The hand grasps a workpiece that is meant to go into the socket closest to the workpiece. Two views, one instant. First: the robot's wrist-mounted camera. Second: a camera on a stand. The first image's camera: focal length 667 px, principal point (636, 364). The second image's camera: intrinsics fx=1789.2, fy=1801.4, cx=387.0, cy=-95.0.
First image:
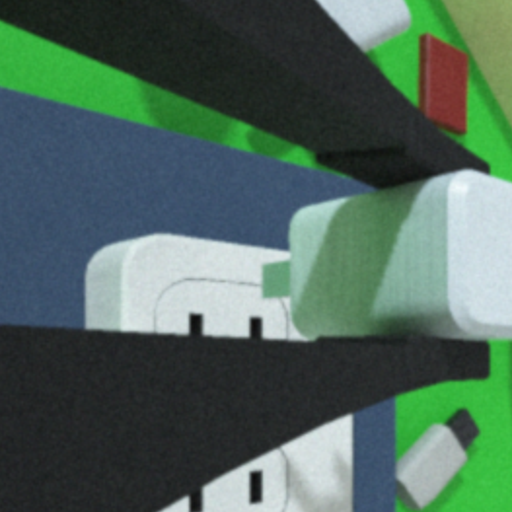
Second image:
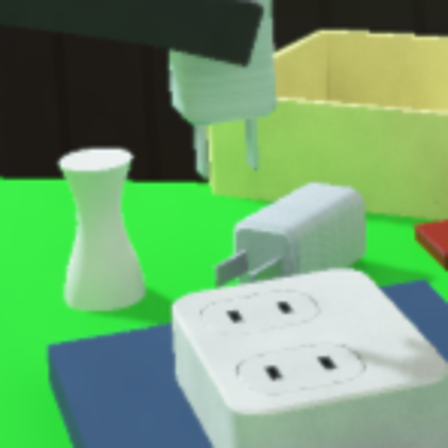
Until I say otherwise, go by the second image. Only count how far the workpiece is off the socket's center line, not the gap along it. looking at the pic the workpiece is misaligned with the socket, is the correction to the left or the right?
to the right

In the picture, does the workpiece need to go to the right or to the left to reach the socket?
It needs to go to the right.

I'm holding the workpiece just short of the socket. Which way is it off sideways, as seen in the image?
Left.

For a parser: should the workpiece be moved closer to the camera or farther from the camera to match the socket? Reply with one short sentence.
It should be moved closer to the camera.

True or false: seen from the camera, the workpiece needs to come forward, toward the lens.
True

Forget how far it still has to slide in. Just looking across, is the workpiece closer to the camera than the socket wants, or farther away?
farther away
